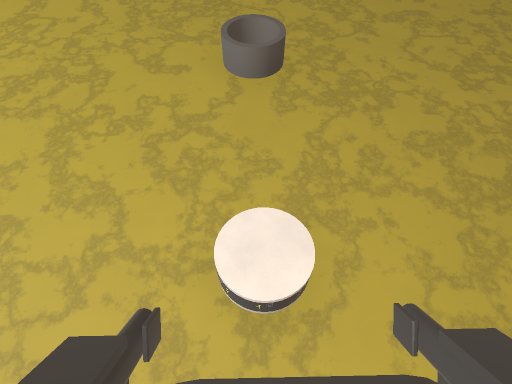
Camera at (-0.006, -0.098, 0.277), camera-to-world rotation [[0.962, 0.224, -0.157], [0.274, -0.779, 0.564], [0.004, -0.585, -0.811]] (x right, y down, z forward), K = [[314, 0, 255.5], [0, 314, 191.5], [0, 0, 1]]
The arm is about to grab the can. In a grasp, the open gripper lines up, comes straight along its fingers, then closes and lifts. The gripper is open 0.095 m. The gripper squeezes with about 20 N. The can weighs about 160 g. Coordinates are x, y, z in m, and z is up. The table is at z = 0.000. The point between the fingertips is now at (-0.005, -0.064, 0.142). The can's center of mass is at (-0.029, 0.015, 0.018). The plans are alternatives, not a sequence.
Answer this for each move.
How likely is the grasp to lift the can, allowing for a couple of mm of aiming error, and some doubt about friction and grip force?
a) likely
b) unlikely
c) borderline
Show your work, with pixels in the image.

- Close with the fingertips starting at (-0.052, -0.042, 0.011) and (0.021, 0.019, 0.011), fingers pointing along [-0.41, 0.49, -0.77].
Open fingertips: (218, 318) and (320, 272)
Their height above the table: 0.011 m
Way in: clear.
The fingers overlap it by 0.026 m from their tips.
They meet a corner or a slope.
That's too steep for friction to hold.
Answer: b

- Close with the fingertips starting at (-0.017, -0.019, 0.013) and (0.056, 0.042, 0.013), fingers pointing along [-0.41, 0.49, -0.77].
Open fingertips: (267, 301) and (362, 257)
Their height above the table: 0.013 m
Way in: a finger hits the can at (270, 301).
Answer: b
